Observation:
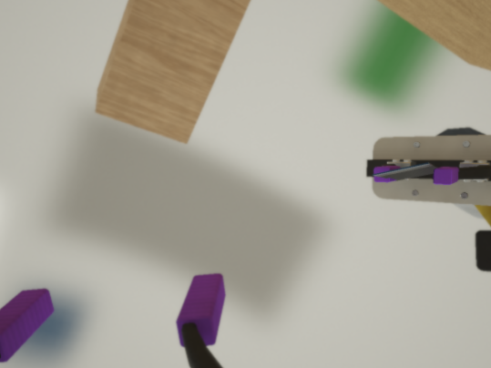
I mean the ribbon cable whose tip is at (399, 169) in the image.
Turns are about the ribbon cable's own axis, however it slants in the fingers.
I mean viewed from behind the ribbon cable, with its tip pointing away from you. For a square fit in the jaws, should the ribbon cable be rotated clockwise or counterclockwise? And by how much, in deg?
13.6° counterclockwise
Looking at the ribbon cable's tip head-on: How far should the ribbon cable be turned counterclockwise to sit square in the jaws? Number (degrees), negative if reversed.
-13.6
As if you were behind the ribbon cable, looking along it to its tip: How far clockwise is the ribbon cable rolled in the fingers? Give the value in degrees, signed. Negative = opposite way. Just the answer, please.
13.6
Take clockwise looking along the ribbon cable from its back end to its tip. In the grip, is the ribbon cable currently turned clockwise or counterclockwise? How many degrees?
13.6° clockwise
